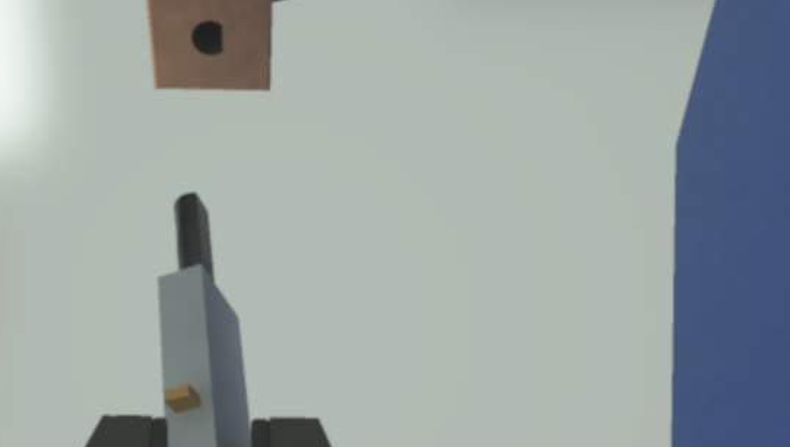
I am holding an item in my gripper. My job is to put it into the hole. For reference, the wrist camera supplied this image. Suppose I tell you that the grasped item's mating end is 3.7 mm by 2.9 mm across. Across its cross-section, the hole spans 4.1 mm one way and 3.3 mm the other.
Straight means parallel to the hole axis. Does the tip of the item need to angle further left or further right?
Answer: Further right
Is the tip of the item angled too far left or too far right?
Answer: Too far left
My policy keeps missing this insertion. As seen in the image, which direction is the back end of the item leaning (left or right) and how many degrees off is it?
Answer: Right, 7 degrees
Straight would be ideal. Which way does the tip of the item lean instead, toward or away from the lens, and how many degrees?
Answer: Toward the lens, 8°
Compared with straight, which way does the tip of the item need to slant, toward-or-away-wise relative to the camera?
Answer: Away from the camera
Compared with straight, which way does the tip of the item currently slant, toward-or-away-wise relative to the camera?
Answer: Toward the camera
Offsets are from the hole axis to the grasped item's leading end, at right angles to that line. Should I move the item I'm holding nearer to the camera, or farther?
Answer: I should move it nearer.
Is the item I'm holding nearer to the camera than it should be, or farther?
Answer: It's farther than it should be.
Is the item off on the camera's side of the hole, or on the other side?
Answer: the other side
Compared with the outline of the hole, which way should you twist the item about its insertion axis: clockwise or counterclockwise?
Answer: Twist it clockwise.
